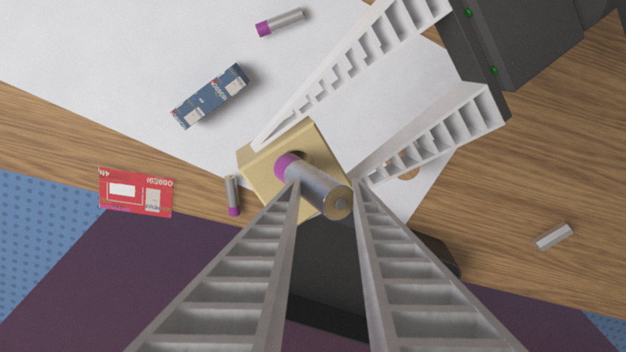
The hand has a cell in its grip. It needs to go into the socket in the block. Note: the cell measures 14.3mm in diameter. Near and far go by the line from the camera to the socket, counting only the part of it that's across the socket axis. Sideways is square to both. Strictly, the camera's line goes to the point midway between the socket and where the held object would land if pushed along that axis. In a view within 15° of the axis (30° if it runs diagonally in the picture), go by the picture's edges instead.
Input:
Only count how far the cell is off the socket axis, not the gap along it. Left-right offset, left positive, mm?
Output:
4.3 mm
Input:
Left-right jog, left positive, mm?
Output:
-4.3 mm
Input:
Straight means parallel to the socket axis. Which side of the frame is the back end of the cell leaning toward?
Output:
Right
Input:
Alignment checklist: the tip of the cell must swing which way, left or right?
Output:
right
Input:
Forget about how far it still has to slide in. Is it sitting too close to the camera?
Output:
Yes
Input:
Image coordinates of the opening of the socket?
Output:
[296, 166]
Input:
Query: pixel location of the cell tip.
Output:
[287, 167]
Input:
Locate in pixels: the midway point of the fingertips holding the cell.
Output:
[326, 187]
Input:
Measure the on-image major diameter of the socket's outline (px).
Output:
32
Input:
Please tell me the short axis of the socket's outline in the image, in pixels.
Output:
30
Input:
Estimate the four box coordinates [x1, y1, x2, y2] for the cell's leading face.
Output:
[273, 152, 300, 181]
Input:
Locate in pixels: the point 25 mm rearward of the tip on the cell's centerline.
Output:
[310, 183]
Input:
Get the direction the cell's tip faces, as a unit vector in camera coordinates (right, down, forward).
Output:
[-0.45, -0.29, 0.84]
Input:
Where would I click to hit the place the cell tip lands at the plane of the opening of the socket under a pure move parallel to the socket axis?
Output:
[285, 164]
